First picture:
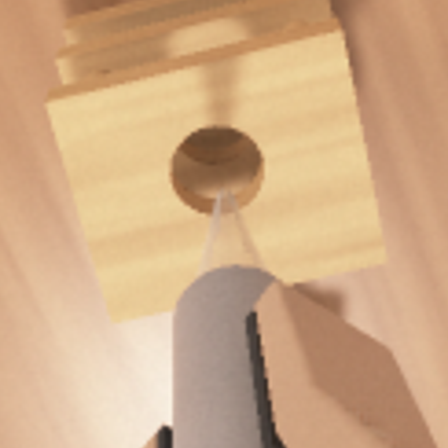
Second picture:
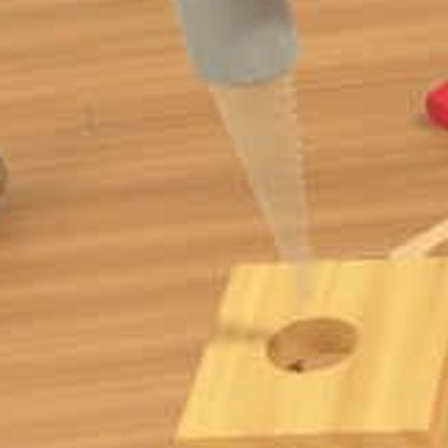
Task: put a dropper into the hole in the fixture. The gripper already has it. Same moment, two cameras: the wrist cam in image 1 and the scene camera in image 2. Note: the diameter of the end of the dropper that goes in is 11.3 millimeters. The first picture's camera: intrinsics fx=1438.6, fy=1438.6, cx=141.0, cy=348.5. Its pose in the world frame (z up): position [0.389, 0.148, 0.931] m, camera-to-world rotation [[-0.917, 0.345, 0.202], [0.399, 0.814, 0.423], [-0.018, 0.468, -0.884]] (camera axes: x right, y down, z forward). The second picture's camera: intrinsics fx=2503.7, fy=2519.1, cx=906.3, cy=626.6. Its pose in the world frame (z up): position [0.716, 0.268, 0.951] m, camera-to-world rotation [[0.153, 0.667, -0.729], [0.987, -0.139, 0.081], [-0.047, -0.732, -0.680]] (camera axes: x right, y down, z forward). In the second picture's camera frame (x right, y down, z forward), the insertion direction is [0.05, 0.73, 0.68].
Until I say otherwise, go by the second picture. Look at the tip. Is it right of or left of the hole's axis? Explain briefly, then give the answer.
Tip at [306, 295], hole at [312, 344]
Gap along the axis ≈ 8.1 mm
Pushed straight in, it lands at [318, 341]
Its miss has a component of 6.8 px right
Scale that way ≈ 7.05 px/mm
Offset = 6.8 / 7.05 = 1.0 mm
So: Right
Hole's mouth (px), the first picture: [217, 171]
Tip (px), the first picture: [225, 196]
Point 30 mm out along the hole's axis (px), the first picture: [224, 258]
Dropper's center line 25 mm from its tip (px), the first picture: [231, 273]
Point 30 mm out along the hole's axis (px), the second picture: [266, 165]
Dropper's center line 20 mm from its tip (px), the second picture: [275, 174]
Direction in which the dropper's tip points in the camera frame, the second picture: [0.05, 0.73, 0.68]
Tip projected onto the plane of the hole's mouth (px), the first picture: [223, 175]
